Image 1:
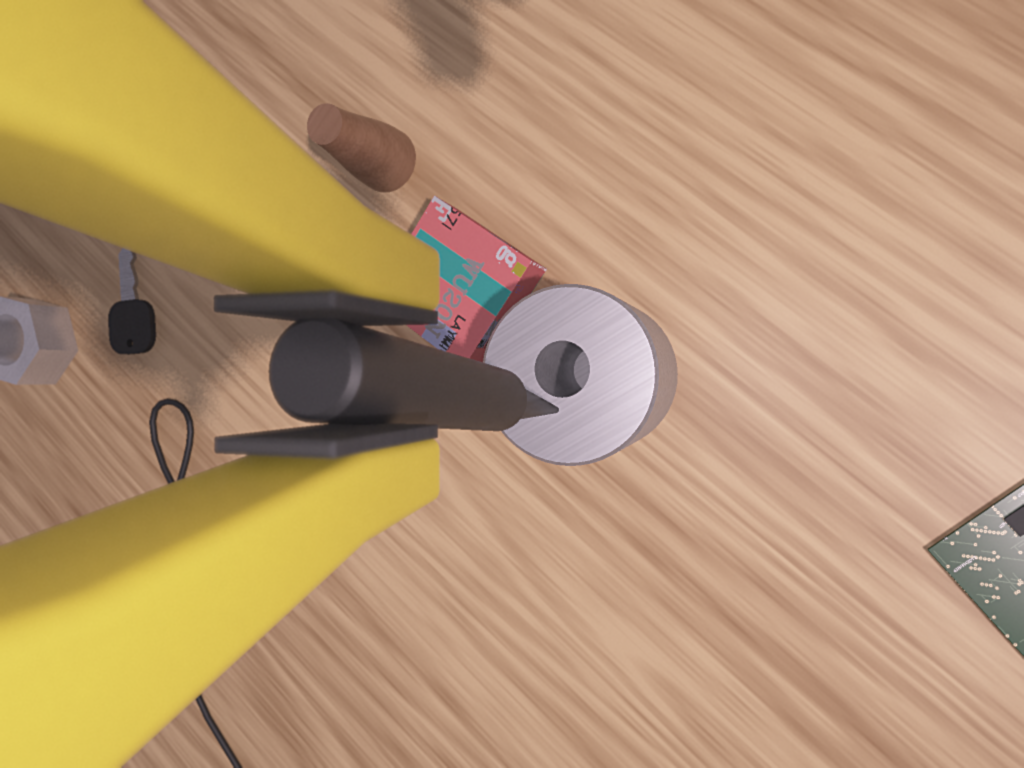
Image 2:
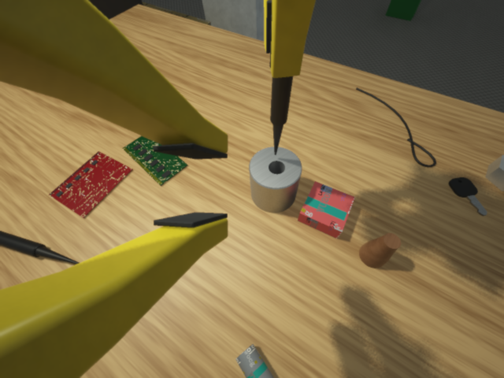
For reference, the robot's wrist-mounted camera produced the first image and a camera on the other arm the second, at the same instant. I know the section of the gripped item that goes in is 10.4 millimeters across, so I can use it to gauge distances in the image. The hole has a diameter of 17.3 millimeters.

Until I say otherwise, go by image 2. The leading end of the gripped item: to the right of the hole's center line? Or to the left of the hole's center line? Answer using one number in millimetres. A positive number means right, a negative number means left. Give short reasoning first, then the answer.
Tip at (275, 154), hole at (276, 167)
Gap along the axis ≈ 6.7 mm
Pushed straight in, it lands at (275, 158)
Its miss has a component of 2.4 px left
Scale that way ≈ 0.96 px/mm
Offset = 2.4 / 0.96 = 2.5 mm
=> -2.5

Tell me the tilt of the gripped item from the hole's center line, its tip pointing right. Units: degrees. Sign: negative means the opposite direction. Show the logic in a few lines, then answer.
Tip at (275, 154)
50 mm back along its center line: (278, 120)
If it were straight, that would be at (277, 116)
The difference has a component of 0.9 px right
At about 1.19 px/mm, that's 0.9 / 1.19 = 0.8 mm
Its tail end leans asin(0.8 / 50) = 1° that way, so its tip points left
=> -1

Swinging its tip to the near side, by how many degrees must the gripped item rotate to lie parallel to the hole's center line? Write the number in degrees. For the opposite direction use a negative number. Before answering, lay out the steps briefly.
If it were straight, the gripped item would be seen about 40° from end-on
It's seen about 35° from end-on
Its tail end leans 40 - 35 = 5° to the near side, so its tip points to the far side
=> 5

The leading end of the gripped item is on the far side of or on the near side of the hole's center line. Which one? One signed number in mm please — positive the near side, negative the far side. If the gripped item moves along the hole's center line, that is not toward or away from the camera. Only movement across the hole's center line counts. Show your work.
Image 2: tip at (275, 154), hole at (276, 167)
Image 1: tip at (555, 409), hole at (561, 369)
Let g be the gap along the axis, d the offset away from image 2's camera, and s the offset to the right in image 2
s ≈ -2.5 mm
In image 2 it looks 13.3 mm out along the axis: 0.6 g + 0.8 d + 0.01 s = 13.3
In image 1 it looks 11.9 mm across the axis (down is positive): 0.98 d - 0.19 s = 11.9
Solving: g = 6.7 mm, d = 11.7 mm
=> -11.7
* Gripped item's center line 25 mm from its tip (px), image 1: (530, 405)
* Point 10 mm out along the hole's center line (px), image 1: (552, 368)
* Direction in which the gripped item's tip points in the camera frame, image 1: [0.32, 0.08, 0.95]
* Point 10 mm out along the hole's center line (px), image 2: (277, 161)
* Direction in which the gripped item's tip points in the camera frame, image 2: [0.03, 0.44, 0.90]
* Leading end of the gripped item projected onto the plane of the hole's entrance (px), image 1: (561, 408)
